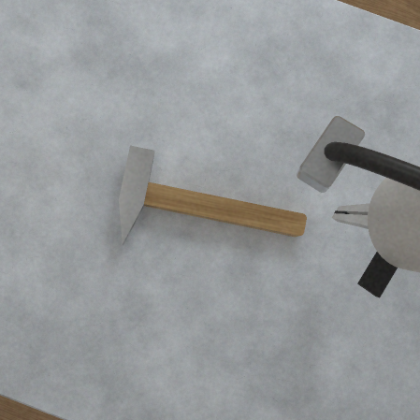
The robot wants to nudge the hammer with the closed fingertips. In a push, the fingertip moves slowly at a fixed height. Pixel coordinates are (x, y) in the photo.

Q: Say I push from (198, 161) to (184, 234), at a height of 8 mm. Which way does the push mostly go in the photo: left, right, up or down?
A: down

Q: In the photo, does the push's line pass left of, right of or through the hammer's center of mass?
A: Right of it

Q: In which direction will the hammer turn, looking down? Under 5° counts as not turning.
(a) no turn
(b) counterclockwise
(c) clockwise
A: c
